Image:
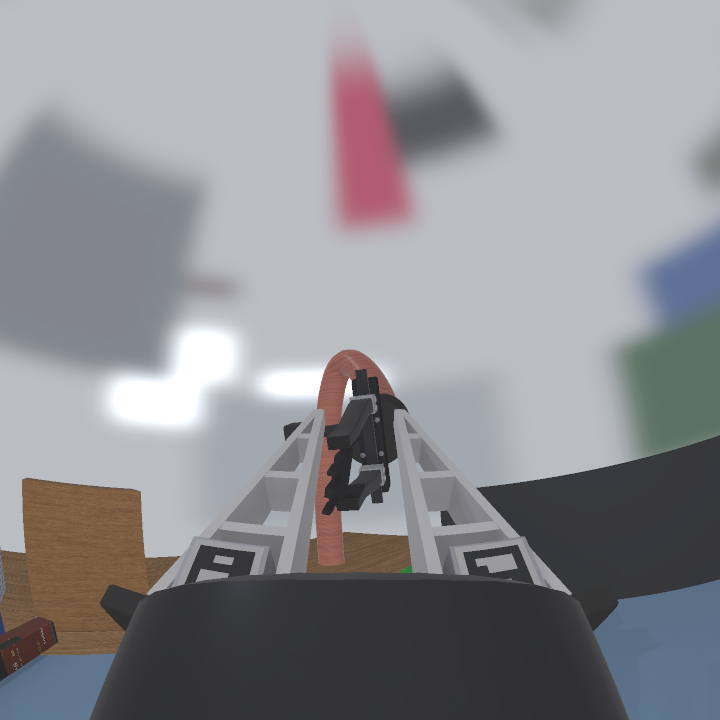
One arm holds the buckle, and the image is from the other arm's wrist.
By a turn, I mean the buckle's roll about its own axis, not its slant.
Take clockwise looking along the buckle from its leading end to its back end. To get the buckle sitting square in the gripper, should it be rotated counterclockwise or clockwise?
counterclockwise
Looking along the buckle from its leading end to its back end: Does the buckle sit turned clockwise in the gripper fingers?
yes
